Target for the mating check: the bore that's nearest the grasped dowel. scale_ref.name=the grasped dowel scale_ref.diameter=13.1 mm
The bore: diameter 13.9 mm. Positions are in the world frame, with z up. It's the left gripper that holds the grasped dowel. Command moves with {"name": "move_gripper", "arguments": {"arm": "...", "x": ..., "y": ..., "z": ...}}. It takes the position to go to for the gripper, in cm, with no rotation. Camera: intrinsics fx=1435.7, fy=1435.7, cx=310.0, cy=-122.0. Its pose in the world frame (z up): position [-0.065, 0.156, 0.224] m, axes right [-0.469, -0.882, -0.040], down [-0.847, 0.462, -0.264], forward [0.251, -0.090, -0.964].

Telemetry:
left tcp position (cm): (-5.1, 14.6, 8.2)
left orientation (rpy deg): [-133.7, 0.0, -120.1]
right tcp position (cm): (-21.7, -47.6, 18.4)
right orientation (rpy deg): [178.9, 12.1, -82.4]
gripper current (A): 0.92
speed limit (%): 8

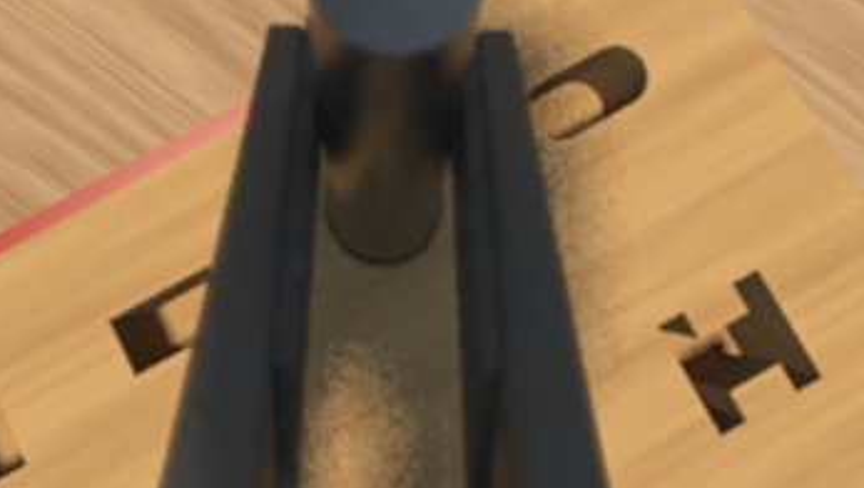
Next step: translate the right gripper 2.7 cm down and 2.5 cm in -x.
{"name": "move_gripper", "arguments": {"arm": "right", "x": -24.2, "y": -47.6, "z": 15.7}}
